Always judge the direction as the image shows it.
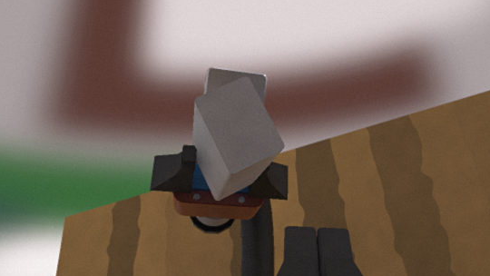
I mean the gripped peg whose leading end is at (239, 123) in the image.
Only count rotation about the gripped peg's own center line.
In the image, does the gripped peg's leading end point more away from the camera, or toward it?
Toward
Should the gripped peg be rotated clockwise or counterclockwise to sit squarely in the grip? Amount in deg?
Clockwise, 31°
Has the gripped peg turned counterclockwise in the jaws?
Yes
